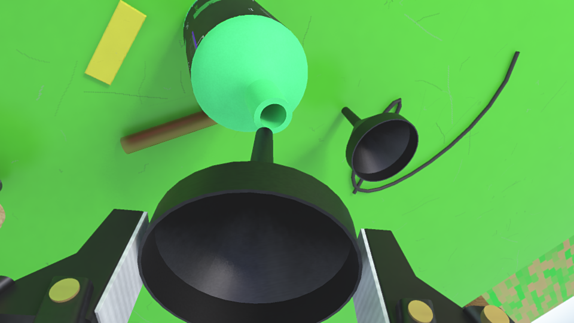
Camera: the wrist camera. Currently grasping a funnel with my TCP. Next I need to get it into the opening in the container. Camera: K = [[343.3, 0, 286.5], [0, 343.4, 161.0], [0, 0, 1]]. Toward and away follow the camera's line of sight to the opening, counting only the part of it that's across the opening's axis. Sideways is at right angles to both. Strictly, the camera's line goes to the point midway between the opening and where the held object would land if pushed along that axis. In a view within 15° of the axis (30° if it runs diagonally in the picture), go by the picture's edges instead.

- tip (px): [264, 134]
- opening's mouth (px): [273, 116]
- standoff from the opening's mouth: 0.17 cm
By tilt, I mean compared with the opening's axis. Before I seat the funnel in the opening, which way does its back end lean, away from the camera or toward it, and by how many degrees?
Toward the camera, by 7 degrees.
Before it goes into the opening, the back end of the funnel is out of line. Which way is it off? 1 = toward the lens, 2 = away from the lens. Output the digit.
1
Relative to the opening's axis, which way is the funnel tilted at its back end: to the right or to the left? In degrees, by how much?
left, 14 degrees
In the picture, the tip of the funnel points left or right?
right
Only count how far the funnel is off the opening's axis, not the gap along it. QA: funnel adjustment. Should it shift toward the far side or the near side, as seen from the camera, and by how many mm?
Near side, 4.6 mm
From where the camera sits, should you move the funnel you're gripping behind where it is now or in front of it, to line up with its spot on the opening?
In front
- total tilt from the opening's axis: 16 degrees
